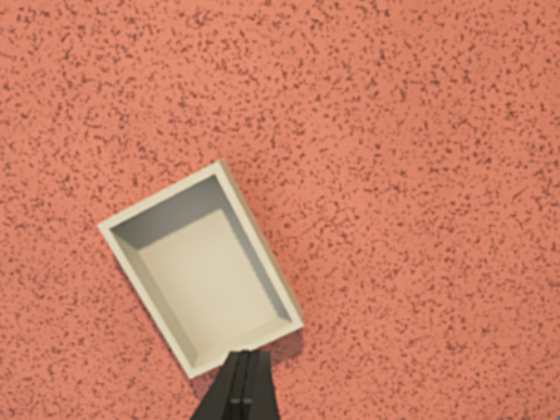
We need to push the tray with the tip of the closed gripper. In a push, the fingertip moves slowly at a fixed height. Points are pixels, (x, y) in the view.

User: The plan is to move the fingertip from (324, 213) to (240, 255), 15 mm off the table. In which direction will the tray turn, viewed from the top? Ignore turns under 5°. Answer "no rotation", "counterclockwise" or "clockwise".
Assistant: no rotation
